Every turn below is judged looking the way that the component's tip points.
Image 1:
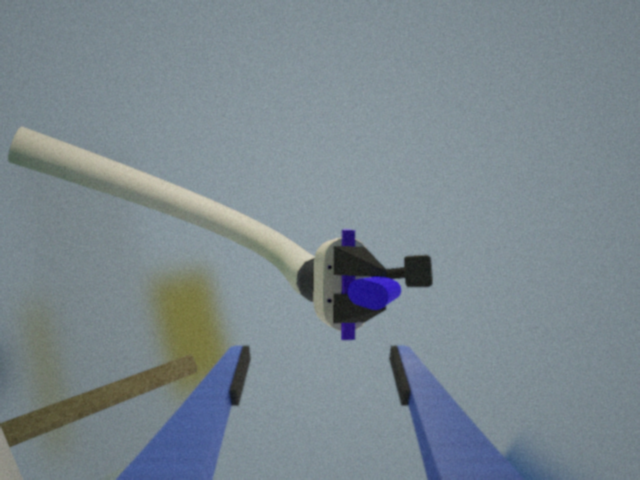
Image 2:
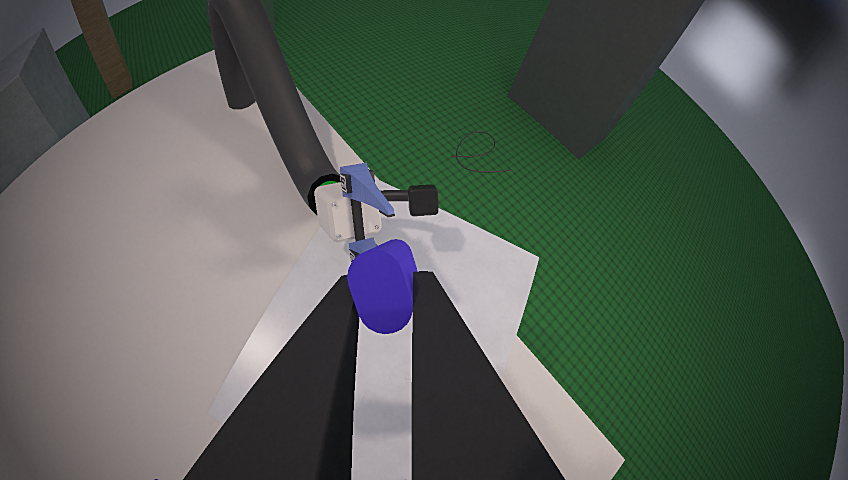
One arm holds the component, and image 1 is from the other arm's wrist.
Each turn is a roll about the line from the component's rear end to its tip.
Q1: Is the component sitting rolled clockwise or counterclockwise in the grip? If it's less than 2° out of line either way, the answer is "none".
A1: Counterclockwise

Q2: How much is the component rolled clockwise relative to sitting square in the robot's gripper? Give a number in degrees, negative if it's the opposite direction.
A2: -14

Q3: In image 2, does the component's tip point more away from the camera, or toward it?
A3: Away
